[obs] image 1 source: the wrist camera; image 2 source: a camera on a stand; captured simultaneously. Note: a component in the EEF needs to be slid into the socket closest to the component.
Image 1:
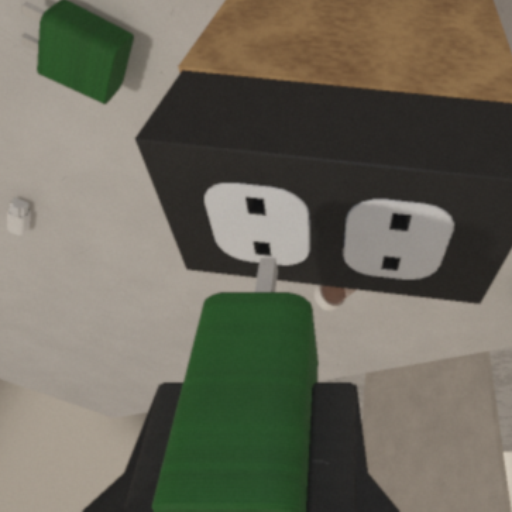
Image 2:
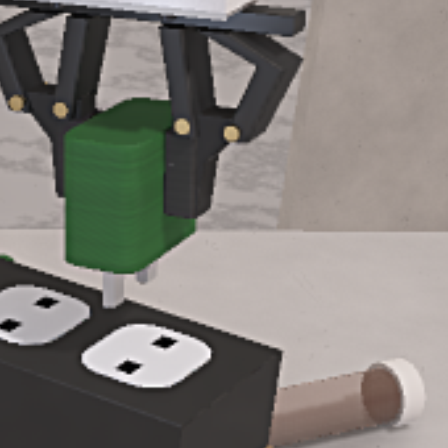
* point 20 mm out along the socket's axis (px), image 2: (154, 295)
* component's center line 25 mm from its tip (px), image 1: (262, 374)
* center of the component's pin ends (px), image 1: (274, 284)
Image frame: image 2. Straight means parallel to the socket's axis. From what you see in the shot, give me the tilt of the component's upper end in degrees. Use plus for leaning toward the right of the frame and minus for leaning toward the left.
-5°
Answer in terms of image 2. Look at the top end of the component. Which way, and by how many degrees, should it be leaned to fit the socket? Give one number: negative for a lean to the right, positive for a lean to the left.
-5°
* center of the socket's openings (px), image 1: (259, 228)
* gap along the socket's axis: 18.0 mm
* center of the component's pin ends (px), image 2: (130, 292)
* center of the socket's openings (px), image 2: (146, 354)
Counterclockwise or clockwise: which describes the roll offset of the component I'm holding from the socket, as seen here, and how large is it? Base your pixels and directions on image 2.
Counterclockwise, 3°.
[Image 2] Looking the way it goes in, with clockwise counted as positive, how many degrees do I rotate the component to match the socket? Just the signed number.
+3
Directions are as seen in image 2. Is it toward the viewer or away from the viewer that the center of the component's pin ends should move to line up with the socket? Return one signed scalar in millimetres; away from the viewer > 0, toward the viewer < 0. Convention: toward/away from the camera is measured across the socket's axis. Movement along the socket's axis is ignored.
-5.0
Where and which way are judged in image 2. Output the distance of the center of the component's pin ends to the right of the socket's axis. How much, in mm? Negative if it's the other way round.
-7.2
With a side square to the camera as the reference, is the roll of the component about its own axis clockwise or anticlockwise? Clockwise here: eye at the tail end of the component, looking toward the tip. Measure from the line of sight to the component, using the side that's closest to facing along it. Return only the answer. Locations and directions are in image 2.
clockwise
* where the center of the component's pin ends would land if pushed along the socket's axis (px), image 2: (124, 344)
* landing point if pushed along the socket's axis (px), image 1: (286, 234)
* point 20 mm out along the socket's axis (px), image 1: (242, 284)
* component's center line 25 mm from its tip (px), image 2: (131, 214)
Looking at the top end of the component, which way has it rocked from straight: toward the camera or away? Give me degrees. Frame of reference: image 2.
Away from the camera, 3°
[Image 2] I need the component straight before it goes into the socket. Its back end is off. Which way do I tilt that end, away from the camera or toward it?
Toward the camera.
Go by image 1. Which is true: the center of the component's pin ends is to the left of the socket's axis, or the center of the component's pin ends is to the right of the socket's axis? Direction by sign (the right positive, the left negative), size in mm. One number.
8.7
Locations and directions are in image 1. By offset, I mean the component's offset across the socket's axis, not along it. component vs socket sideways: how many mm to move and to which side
8.7 mm, left
